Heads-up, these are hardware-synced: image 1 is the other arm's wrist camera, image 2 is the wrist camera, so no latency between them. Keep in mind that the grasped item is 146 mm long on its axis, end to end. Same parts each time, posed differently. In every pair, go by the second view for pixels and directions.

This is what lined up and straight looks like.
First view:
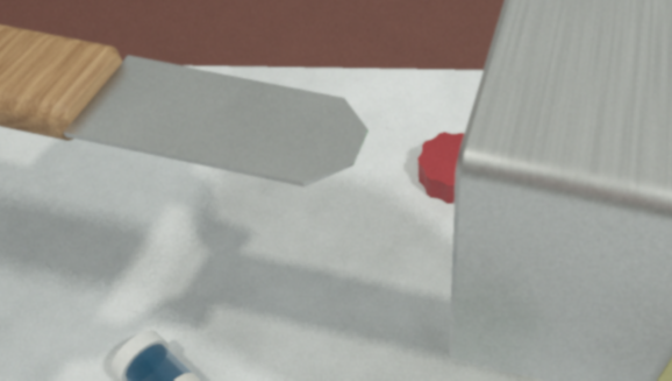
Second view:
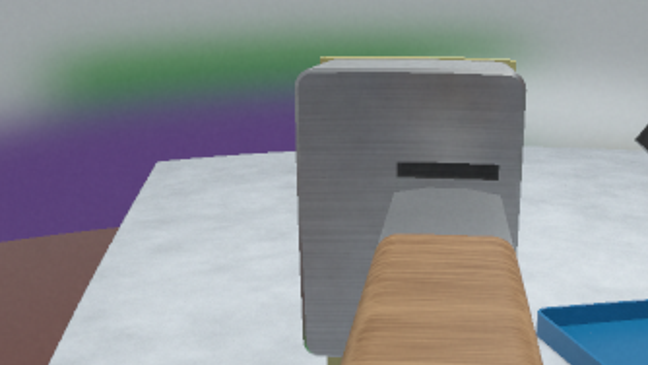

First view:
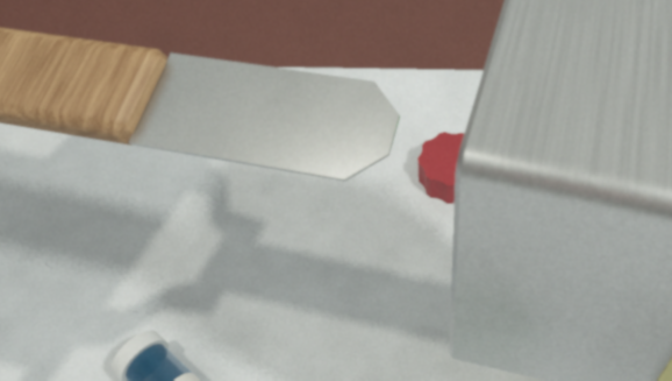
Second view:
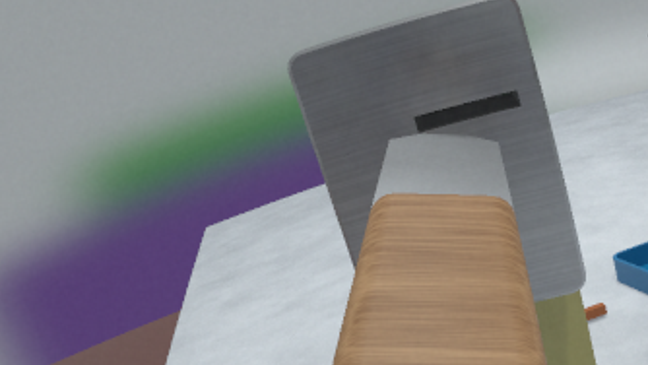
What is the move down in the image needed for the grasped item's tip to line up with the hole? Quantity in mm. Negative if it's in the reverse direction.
-3.6
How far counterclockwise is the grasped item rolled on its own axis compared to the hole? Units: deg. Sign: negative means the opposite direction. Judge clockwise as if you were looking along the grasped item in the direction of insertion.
-17.2
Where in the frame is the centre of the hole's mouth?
[467, 111]

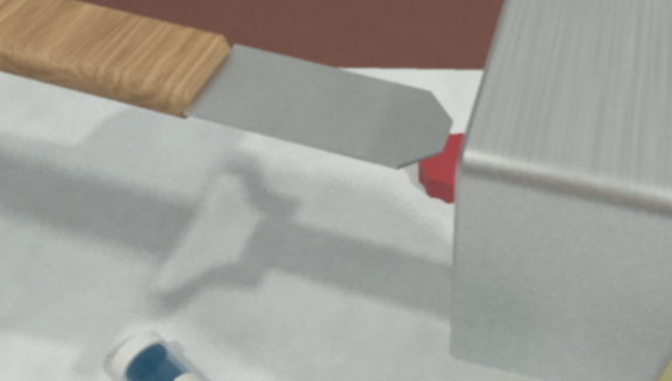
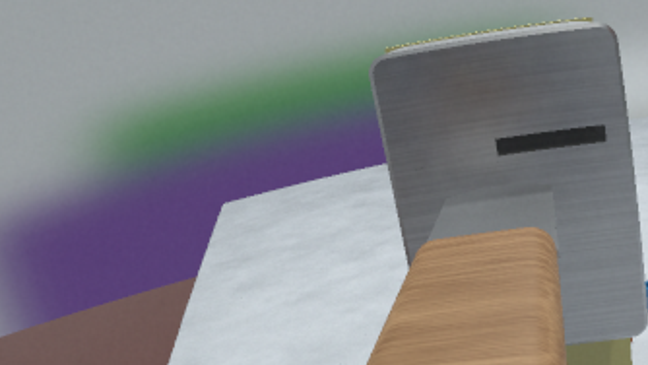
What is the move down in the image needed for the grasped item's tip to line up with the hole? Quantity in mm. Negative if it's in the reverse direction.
-10.5
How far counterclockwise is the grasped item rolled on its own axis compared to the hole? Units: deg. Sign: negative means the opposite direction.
-0.1
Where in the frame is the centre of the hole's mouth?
[551, 139]

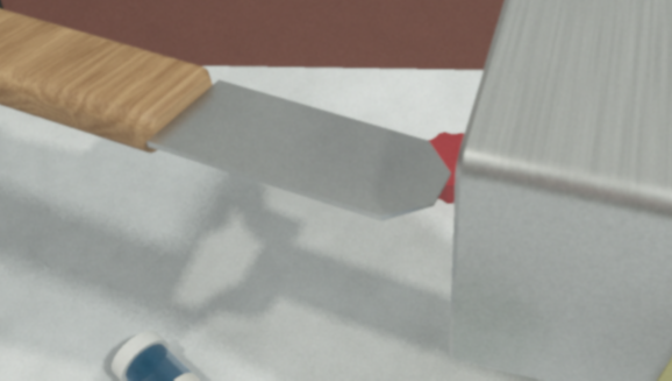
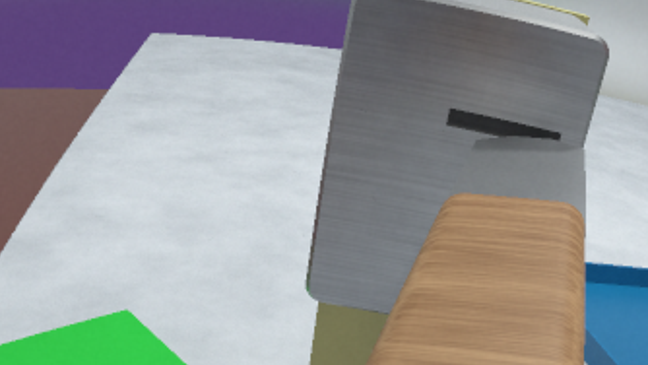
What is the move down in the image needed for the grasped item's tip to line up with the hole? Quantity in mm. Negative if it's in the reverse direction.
-1.1
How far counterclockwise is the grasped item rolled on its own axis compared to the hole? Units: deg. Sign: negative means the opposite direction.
10.4
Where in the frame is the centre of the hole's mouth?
[504, 128]
